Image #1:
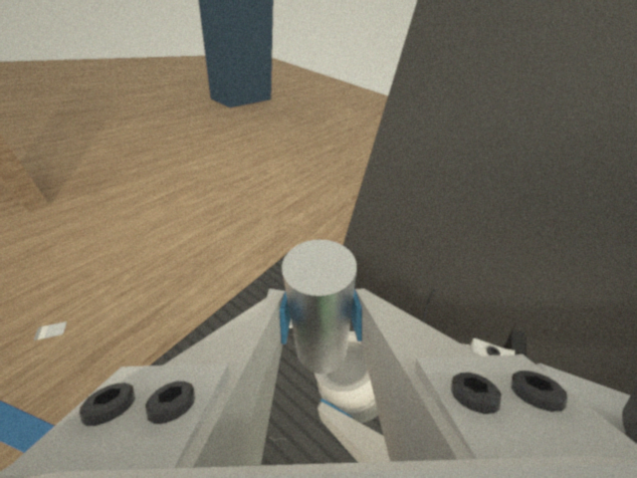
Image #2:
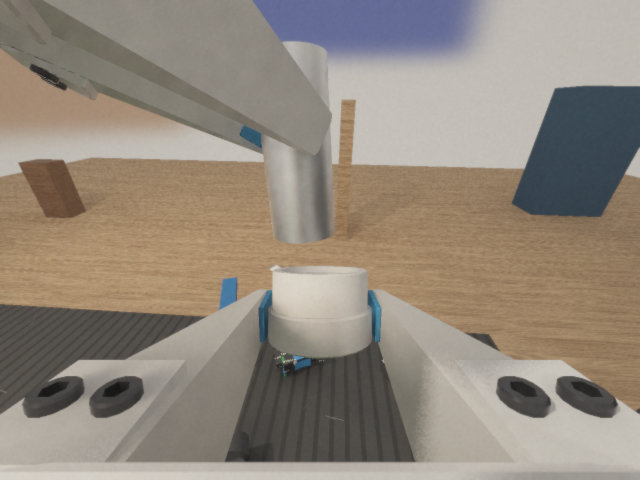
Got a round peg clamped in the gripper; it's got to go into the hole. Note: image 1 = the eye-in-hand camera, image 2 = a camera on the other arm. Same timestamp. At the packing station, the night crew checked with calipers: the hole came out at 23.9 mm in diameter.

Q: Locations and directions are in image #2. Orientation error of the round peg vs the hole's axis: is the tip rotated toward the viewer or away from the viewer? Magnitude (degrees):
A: 20 degrees away
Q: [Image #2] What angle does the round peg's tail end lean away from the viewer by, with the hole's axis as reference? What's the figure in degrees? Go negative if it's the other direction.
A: -20
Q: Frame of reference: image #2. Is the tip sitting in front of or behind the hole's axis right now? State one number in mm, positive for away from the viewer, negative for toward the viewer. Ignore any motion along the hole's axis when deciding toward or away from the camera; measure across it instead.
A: +6.1
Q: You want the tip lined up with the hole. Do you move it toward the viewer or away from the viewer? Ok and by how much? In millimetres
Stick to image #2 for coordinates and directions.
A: 6.1 mm toward
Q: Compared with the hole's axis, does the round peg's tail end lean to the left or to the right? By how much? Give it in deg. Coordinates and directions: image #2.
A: 4 degrees left
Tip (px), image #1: (321, 347)
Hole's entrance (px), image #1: (345, 358)
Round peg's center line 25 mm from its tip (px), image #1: (320, 319)
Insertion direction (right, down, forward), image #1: [0.28, 0.84, 0.46]
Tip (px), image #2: (304, 233)
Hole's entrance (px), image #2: (319, 269)
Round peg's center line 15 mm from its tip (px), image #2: (301, 193)
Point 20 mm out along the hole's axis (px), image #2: (319, 214)
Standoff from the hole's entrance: 13.5 mm
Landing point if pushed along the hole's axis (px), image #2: (304, 268)
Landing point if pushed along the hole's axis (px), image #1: (329, 365)
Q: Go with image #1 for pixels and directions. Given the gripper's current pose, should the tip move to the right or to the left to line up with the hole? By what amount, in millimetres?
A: 8.4 mm right
